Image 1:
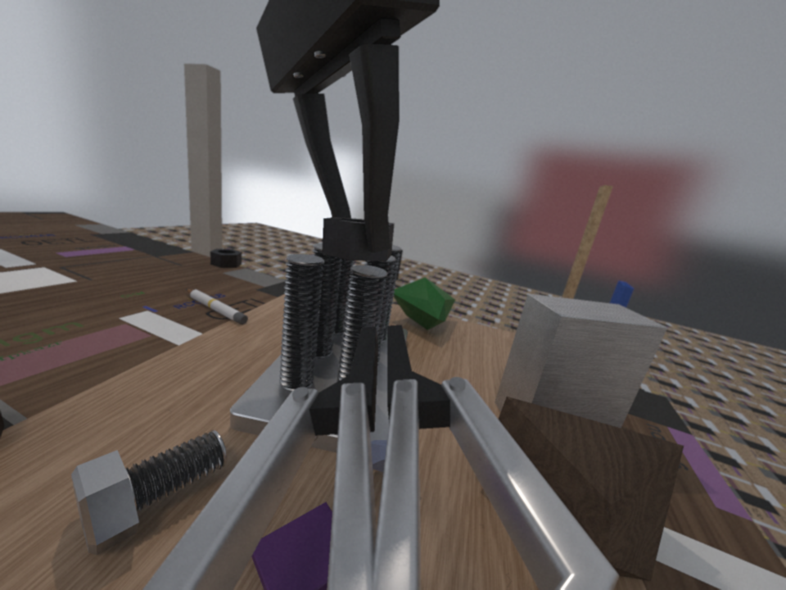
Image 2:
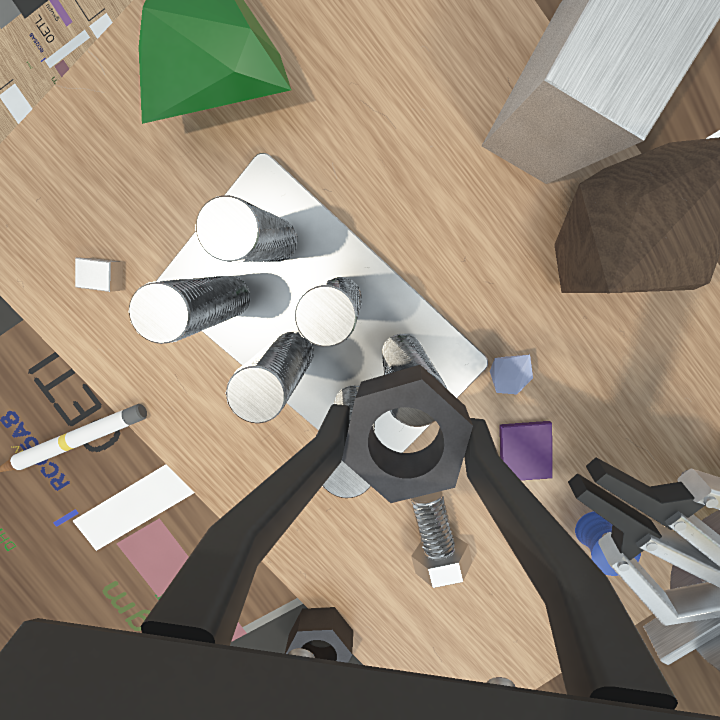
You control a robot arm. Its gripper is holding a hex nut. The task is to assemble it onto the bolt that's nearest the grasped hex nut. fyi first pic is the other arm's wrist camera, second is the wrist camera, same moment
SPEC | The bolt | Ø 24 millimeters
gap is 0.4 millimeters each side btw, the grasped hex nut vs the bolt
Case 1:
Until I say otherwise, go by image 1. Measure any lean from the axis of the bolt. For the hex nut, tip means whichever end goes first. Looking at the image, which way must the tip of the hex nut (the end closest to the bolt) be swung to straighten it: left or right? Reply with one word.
left
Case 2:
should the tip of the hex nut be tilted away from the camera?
yes
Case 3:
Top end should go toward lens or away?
toward
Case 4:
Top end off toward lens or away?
away
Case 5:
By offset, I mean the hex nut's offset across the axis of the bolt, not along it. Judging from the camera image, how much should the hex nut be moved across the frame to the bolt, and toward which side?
7.9 mm toward the right
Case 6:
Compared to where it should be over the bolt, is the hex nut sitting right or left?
left
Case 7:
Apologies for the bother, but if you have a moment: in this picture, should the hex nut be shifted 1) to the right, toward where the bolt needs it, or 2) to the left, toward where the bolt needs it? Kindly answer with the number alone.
1
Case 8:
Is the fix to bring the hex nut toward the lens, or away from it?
Toward the lens, 0.9 mm.
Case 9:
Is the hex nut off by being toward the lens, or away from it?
Away from the lens, 0.9 mm.
